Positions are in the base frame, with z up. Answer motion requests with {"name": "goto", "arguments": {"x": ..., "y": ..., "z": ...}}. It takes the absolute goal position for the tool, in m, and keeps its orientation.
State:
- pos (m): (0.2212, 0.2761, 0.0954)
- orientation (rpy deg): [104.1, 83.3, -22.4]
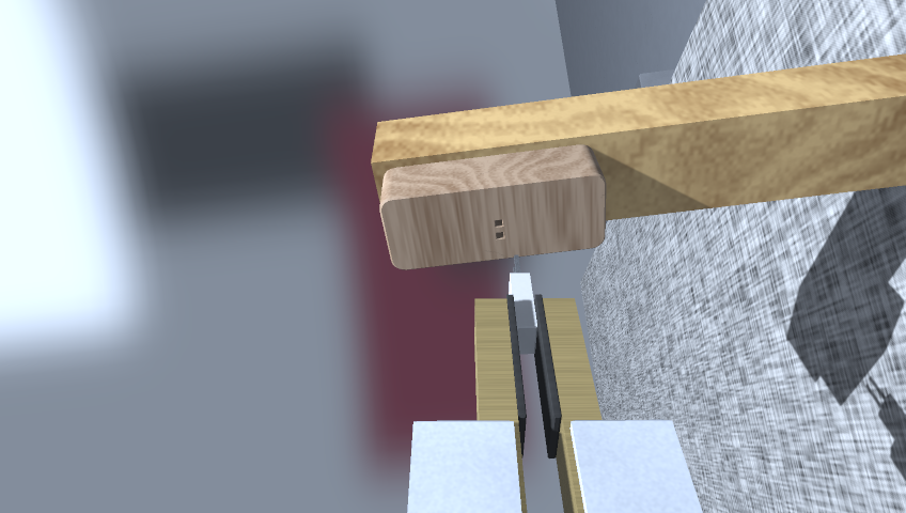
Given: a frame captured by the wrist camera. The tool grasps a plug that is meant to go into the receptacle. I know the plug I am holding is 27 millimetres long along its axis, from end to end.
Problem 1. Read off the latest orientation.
[104.1, 83.3, -22.4]

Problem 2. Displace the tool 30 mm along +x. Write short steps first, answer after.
Now at (0.2212, 0.2761, 0.0954)
Move by (0.0300, 0.0000, 0.0000)
x: 0.2212 + 0.0300 = 0.2512
y: 0.2761 + 0.0000 = 0.2761
z: 0.0954 + 0.0000 = 0.0954
Answer: {"name": "goto", "arguments": {"x": 0.2512, "y": 0.2761, "z": 0.0954}}
